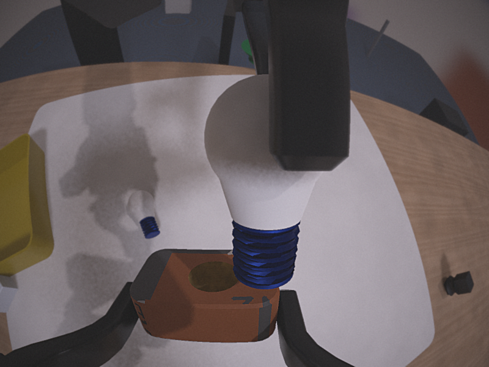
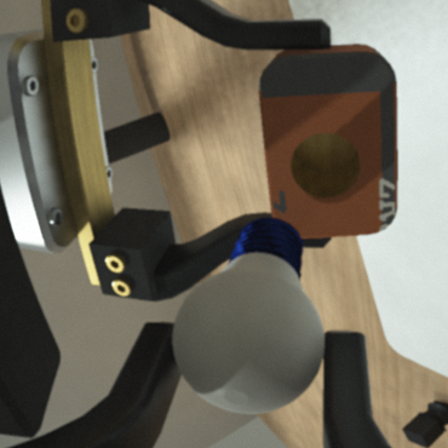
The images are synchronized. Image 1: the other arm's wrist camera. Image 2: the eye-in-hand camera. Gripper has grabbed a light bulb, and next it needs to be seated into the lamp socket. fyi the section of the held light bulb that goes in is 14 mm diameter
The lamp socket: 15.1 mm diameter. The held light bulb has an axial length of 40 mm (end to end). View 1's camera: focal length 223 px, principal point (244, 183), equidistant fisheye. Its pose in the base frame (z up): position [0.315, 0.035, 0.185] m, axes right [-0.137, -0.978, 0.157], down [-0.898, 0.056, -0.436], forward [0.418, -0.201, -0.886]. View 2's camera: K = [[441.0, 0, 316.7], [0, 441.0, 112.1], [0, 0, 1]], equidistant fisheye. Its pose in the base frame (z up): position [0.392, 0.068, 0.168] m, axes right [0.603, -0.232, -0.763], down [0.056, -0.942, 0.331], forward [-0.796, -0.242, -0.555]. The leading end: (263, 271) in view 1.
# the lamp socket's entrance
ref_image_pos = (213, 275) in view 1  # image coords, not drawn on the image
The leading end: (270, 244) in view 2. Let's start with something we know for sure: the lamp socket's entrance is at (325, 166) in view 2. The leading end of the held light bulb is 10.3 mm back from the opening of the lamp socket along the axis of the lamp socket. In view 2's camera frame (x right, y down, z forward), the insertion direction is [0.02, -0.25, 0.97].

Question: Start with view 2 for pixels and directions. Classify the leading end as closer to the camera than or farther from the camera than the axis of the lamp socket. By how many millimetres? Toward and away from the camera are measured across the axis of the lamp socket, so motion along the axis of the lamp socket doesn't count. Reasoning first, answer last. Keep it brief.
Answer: View 2: leading end at (270, 244), lamp socket at (325, 166)
View 1: leading end at (263, 271), lamp socket at (213, 275)
Let g be the gap along the axis, d the offset away from view 2's camera, and s the offset to the right in view 2
s ≈ -9.3 mm
In view 2 it looks 16.5 mm out along the axis: 0.37 g + 0.92 d + 0.12 s = 16.5
In view 1 it looks -0.2 mm out along the axis: 0.79 g - 0.2 d + 0.57 s = -0.2
Solving: g = 10.3 mm, d = 15.0 mm
=> 15.0 mm farther

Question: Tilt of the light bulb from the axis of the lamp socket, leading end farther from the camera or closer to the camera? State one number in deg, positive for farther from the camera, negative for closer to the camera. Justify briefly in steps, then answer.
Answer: Leading end at (270, 244)
30 mm back along its center line: (247, 345)
If it were straight, that would be at (248, 344)
The difference has a component of 0.9 px farther from the camera
At about 4.4 px/mm, that's 0.9 / 4.4 = 0.2 mm
Its tail end leans asin(0.2 / 30) = 0° that way
=> 0

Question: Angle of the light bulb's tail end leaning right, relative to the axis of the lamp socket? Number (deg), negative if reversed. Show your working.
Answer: Leading end at (270, 244)
30 mm back along its center line: (247, 345)
If it were straight, that would be at (248, 344)
The difference has a component of 0.7 px left
At about 6.61 px/mm, that's 0.7 / 6.61 = 0.1 mm
Its tail end leans asin(0.1 / 30) = 0° that way
=> 0
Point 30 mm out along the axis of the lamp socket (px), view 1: (207, 174)
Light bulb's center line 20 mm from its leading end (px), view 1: (267, 185)
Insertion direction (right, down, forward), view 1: [0.01, 0.97, 0.24]
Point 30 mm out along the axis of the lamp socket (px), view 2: (324, 238)
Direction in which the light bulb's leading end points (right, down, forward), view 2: [0.03, -0.26, 0.97]
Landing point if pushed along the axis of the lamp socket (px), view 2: (275, 220)
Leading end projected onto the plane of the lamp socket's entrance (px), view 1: (262, 302)
